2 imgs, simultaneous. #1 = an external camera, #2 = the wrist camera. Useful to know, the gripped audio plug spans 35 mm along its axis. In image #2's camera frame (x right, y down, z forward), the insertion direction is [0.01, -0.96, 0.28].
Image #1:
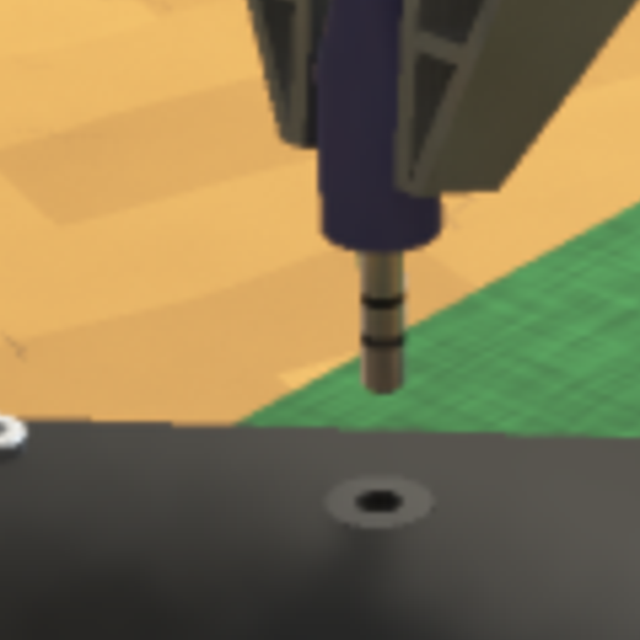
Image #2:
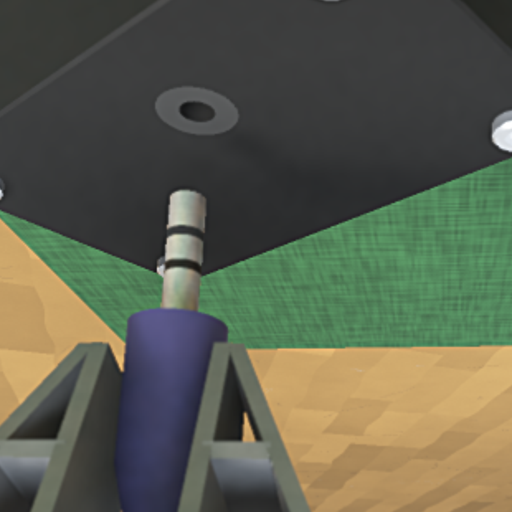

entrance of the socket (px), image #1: [379, 502]
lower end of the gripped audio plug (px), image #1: [383, 387]
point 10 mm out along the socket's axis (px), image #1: [377, 391]
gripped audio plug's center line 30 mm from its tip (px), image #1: [377, 37]
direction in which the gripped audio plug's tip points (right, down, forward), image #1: [-0.05, 0.86, 0.51]
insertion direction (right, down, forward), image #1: [-0.05, 0.86, 0.51]
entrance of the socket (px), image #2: [197, 111]
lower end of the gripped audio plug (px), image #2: [188, 194]
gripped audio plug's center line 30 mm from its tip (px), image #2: [165, 492]
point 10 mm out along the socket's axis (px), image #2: [190, 198]
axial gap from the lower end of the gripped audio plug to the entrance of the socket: 10 mm
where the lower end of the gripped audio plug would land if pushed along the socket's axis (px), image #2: [195, 107]
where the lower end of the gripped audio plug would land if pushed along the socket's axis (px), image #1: [385, 498]
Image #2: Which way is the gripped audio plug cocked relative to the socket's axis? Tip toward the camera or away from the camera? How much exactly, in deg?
0°
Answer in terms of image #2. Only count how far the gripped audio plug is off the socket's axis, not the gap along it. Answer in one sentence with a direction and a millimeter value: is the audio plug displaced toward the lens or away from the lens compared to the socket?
It is displaced 1 mm toward the lens.
